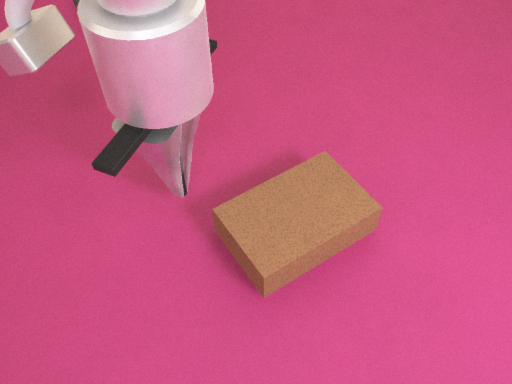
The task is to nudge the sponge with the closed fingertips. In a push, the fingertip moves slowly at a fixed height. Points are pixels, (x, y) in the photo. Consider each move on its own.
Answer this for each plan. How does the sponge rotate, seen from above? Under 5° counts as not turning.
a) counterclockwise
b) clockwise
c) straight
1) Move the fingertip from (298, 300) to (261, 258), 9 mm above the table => b
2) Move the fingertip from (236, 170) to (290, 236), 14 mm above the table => a
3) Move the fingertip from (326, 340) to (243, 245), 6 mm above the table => b
